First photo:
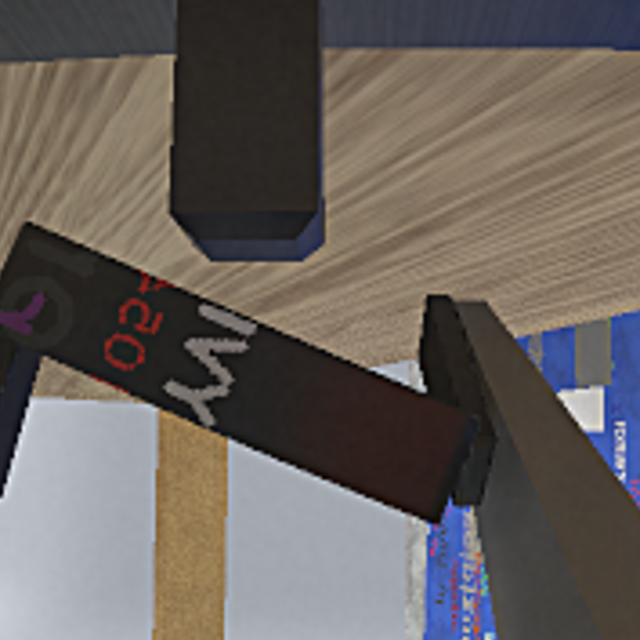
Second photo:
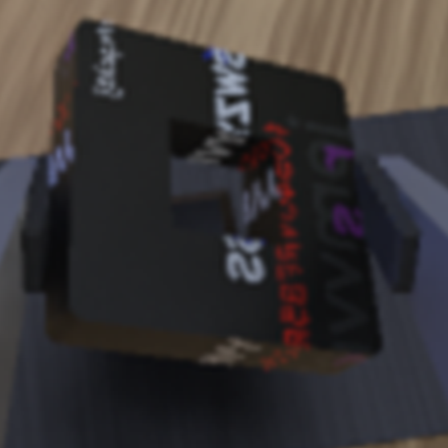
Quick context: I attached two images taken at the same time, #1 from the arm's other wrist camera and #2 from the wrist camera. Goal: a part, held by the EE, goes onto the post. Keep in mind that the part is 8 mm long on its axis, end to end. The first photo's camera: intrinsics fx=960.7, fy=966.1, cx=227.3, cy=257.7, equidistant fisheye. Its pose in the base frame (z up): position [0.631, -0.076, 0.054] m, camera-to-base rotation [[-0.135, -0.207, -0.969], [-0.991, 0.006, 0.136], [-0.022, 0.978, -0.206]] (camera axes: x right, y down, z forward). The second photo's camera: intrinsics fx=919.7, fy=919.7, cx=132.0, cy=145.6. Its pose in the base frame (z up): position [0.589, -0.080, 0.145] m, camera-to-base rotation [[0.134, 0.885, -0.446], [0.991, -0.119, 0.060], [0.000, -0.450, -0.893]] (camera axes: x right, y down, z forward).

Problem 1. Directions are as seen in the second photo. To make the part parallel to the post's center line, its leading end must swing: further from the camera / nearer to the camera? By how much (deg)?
7 deg further
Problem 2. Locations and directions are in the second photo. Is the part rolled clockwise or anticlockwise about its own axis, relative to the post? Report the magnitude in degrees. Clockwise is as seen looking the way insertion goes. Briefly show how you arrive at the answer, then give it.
Across its leading end, its midline runs from x=48, y=186 to x=324, y=233
Matched to the post, that would run from x=49, y=205 to x=321, y=216
So it's rolled about 8° clockwise
Answer: 8 deg clockwise
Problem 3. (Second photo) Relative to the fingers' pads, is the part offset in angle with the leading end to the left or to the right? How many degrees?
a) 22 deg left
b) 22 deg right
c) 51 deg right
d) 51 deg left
a
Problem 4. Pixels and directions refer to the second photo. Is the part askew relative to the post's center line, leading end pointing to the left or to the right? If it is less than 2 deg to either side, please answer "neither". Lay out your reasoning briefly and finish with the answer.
Leading end at x=194, y=211
10 mm back along its center line: x=233, y=174
If it were straight, that would be at x=199, y=176
The difference has a component of 33.2 px to the right
At about 9.09 px/mm, that's 33.2 / 9.09 = 3.7 mm
Its back end leans asin(3.7 / 10) = 22° that way, so its leading end points to the left
Answer: Left
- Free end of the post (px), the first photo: x=250, y=251
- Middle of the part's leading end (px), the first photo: x=249, y=337
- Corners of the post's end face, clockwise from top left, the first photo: x=194, y=240, x=296, y=240, x=302, y=261, x=210, y=261
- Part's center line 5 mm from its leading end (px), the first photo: x=226, y=389
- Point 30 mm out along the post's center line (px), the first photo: x=244, y=590
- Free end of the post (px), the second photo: x=190, y=233
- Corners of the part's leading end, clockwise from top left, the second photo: x=53, y=53, x=309, y=111, x=342, y=377, x=42, y=343
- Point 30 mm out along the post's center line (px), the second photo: x=207, y=122
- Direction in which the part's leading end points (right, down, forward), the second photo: [-0.38, 0.46, 0.80]
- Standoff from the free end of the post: 7.8 mm
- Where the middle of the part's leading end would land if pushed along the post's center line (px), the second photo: x=190, y=234
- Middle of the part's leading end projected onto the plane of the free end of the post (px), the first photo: x=250, y=251
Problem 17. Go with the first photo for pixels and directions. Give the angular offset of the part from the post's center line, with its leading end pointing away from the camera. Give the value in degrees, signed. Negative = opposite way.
-3
